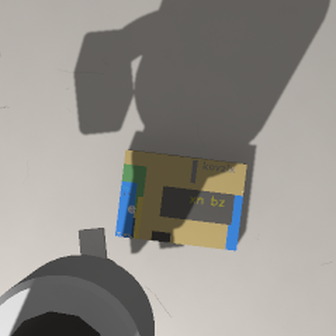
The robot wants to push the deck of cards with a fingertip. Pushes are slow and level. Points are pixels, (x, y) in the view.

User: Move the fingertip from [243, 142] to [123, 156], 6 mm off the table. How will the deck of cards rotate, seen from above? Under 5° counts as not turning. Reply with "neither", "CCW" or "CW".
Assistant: CCW

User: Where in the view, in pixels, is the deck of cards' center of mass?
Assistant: [181, 199]

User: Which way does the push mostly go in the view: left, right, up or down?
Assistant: left
